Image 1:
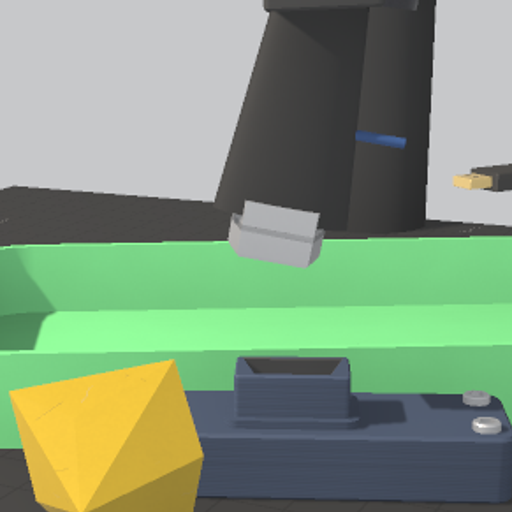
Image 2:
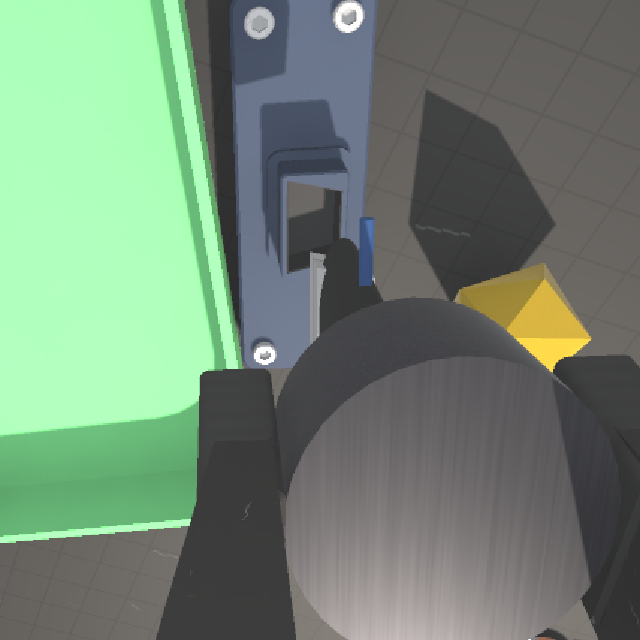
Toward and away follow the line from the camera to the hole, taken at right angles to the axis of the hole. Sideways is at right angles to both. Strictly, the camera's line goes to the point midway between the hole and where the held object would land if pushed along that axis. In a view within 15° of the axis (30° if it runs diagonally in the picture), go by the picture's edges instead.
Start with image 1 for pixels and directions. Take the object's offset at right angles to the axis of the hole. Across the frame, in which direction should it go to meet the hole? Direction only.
right

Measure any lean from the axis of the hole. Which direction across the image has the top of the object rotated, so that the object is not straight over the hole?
Right

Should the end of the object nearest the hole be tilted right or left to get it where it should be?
right

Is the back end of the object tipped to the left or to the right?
right

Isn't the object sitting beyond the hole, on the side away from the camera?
No

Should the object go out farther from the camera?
Yes
